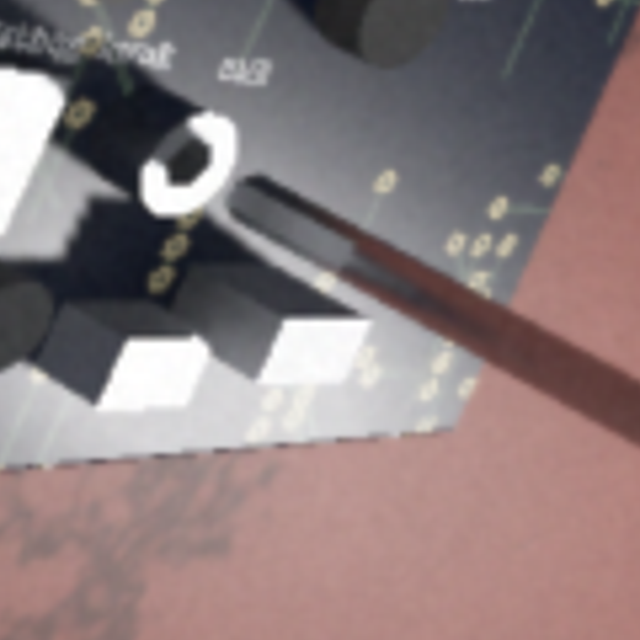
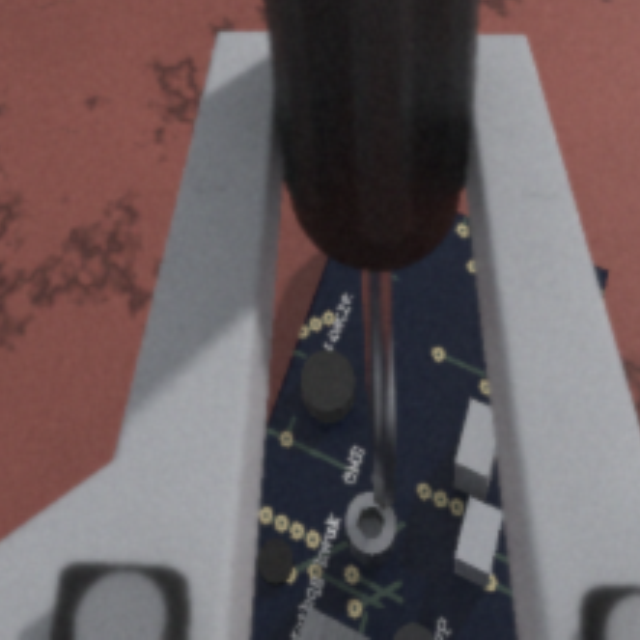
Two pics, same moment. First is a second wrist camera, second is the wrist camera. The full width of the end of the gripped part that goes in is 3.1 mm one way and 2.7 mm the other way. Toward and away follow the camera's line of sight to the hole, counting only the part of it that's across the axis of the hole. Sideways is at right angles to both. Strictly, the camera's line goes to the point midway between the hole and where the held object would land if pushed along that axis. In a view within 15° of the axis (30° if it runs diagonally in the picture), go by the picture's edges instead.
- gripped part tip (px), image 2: (384, 495)
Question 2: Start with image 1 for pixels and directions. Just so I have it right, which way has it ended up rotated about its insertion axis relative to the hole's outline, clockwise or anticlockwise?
Anticlockwise
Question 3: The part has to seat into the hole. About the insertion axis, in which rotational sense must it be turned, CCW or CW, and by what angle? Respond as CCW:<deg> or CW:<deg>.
CW:20.4
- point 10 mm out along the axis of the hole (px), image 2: (369, 493)
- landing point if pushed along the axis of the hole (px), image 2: (384, 501)
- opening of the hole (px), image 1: (190, 164)
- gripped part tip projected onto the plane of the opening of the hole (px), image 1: (218, 180)
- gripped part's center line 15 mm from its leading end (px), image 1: (425, 295)
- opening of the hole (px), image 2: (370, 522)
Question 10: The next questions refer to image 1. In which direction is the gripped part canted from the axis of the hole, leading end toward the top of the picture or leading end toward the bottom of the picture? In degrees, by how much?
0.4 deg down
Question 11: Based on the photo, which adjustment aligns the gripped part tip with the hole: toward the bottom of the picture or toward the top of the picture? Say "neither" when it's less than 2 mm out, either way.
neither
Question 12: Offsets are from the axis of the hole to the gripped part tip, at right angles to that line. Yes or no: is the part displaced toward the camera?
No
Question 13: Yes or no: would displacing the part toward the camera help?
Yes
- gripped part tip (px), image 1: (243, 194)
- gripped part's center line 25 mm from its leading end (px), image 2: (381, 415)
